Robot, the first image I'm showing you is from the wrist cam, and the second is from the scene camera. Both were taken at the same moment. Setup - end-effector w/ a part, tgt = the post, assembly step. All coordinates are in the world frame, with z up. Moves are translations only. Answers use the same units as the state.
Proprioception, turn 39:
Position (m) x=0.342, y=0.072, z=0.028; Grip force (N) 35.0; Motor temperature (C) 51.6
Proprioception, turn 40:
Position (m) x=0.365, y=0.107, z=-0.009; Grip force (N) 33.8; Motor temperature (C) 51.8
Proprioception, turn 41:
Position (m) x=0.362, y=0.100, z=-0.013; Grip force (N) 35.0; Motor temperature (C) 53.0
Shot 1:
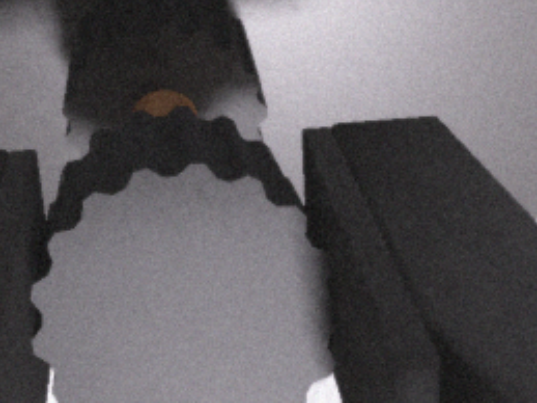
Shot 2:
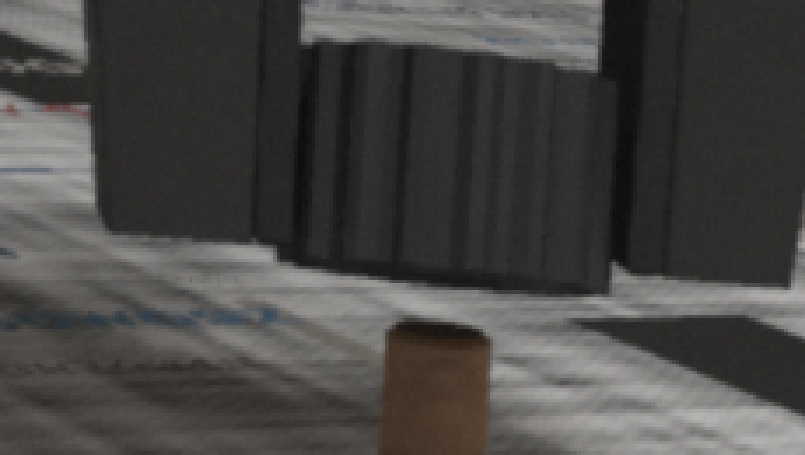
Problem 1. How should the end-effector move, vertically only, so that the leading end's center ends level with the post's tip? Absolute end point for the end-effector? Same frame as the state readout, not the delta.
x=0.362, y=0.100, z=-0.017

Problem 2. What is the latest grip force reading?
35.0 N
